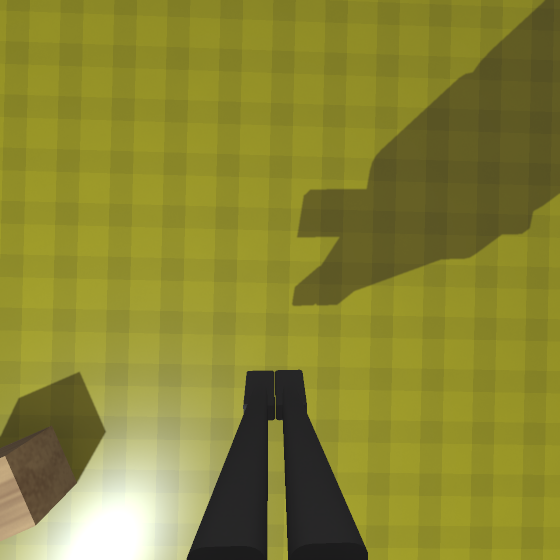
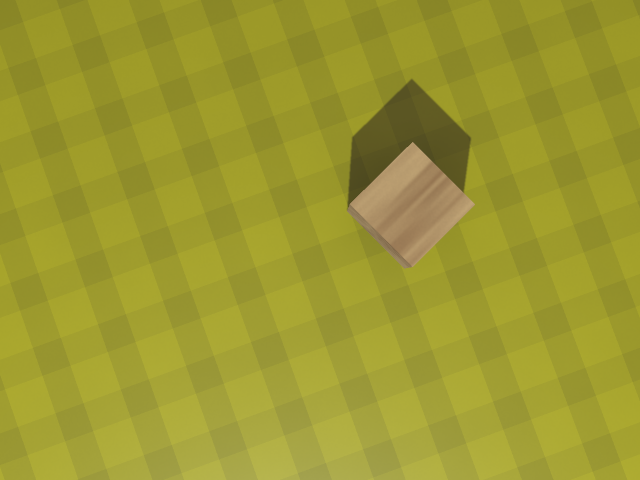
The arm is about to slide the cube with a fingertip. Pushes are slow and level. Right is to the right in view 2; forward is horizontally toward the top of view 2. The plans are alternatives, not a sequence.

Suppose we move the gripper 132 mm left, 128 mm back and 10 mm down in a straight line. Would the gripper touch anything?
Yes

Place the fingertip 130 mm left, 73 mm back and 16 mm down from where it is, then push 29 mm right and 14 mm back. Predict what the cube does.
It slides along with almost no turn.

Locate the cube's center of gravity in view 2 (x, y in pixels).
(408, 208)

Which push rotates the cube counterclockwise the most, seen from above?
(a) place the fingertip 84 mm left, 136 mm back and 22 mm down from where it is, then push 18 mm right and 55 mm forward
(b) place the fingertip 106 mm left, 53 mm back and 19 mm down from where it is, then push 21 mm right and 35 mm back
(a)
